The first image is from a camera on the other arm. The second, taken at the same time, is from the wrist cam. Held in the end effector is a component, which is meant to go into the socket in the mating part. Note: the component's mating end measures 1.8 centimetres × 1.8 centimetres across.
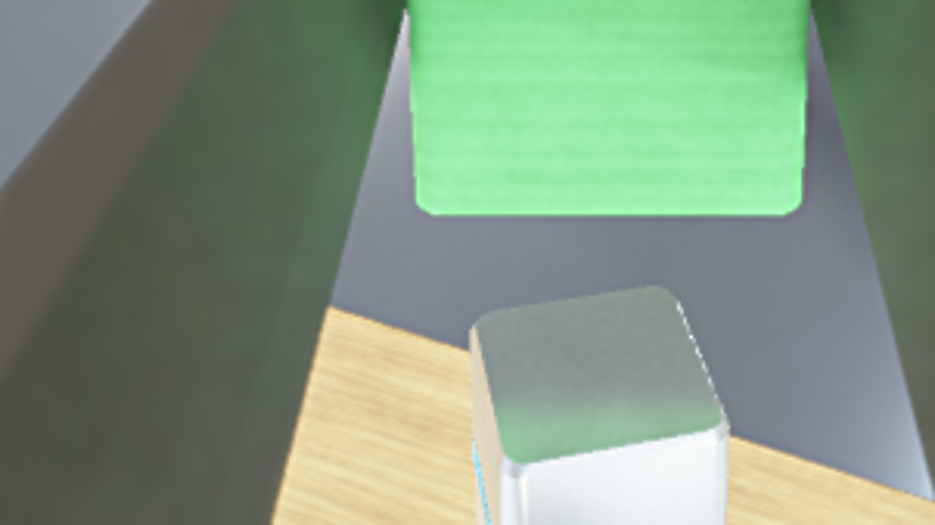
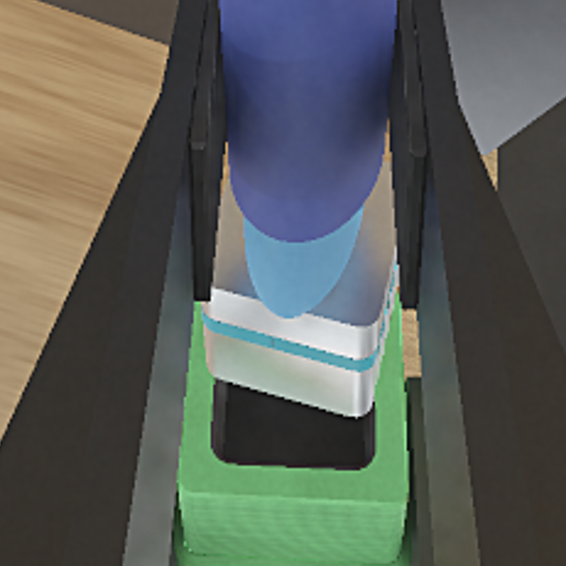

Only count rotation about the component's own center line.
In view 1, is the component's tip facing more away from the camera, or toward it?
Toward

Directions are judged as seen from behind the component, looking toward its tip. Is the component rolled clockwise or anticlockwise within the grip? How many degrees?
Clockwise, 13°

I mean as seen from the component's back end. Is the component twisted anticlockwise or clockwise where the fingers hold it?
Clockwise

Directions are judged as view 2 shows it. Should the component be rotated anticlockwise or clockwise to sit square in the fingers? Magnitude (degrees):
Anticlockwise, 13°
